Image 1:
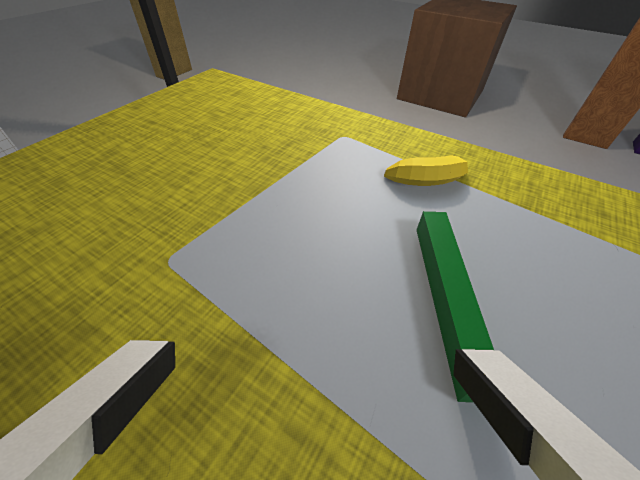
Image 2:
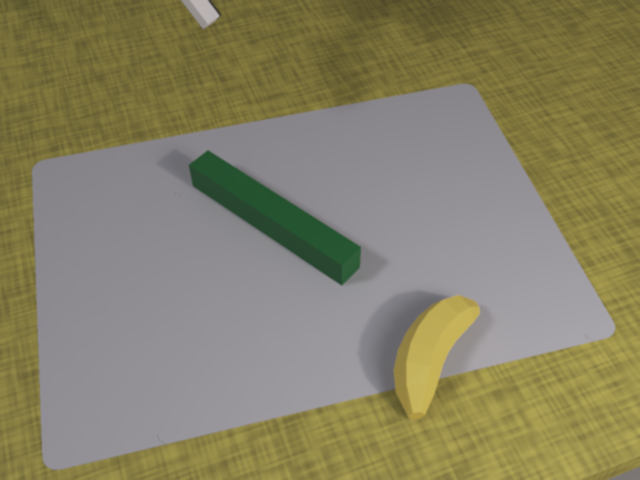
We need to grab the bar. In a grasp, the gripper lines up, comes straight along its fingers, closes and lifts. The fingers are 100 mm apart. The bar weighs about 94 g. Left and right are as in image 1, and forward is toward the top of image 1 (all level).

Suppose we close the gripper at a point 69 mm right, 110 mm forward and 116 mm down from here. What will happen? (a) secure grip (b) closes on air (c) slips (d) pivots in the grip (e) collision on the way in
e
